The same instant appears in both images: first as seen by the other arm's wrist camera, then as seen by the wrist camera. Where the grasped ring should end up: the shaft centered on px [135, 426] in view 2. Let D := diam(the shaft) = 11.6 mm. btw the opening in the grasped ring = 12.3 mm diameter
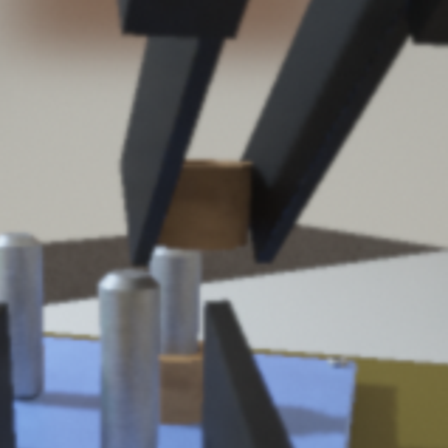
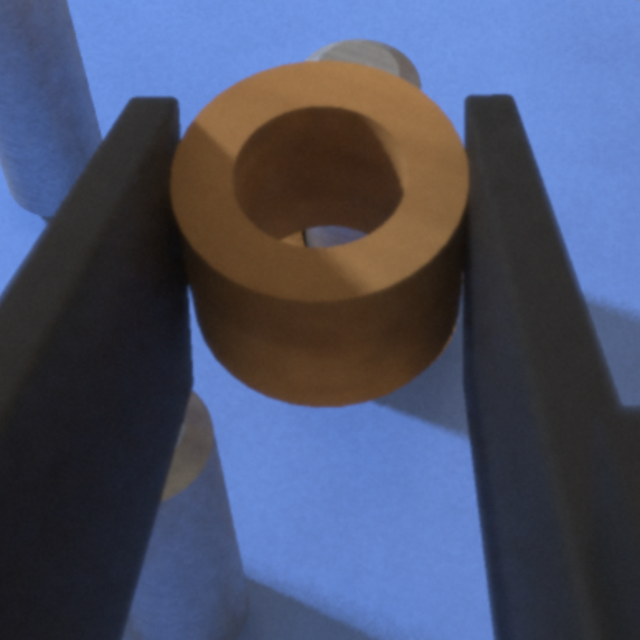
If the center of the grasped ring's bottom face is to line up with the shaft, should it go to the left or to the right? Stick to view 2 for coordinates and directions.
left

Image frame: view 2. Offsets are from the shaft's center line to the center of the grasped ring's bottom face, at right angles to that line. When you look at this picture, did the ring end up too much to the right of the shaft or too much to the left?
right

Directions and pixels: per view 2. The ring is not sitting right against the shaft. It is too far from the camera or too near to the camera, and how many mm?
Too far from the camera, by 6.5 mm.

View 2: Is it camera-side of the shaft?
No.

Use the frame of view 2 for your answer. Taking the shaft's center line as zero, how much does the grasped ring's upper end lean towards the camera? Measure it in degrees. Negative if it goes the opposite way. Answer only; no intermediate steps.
0

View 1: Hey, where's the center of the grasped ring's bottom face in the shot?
[195, 242]

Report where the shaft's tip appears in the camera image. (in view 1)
[130, 273]

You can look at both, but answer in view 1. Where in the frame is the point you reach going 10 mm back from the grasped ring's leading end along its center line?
[196, 190]

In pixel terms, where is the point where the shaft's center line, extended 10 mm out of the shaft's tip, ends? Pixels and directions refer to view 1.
[130, 218]

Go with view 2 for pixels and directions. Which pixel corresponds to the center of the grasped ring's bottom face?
[328, 291]

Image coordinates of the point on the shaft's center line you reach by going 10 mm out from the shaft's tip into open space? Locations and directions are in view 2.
[116, 362]

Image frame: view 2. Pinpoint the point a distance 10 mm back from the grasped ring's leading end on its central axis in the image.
[323, 218]

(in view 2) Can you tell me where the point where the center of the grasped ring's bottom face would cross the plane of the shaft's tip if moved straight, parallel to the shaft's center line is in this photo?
[329, 317]

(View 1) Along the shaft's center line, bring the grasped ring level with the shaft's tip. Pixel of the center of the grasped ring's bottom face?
[194, 263]

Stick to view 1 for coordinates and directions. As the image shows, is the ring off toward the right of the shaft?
Yes

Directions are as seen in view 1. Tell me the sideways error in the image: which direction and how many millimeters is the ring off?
Right, 12.4 mm
